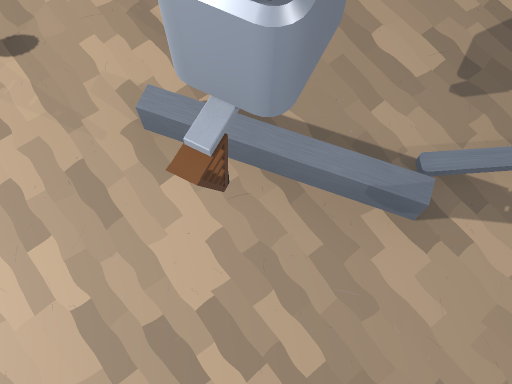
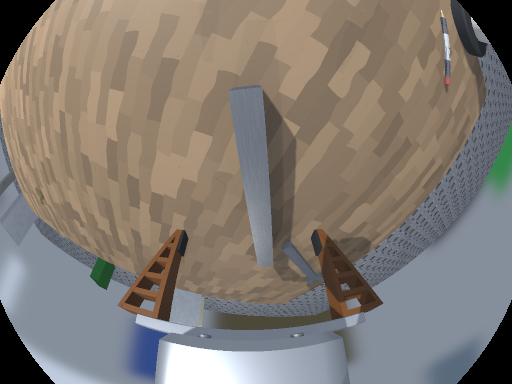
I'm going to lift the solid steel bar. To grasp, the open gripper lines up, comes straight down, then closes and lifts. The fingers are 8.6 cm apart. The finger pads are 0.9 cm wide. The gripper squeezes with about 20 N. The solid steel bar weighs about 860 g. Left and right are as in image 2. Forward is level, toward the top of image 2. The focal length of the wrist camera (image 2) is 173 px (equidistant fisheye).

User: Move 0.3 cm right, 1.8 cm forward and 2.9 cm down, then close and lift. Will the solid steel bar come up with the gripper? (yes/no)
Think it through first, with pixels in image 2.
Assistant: Open fingertips: [194, 186] and [310, 186]
Their height above the table: 3.3 cm
Way in: clear.
Between the pads: nothing. They close 0.3 cm short of it.
Answer: no
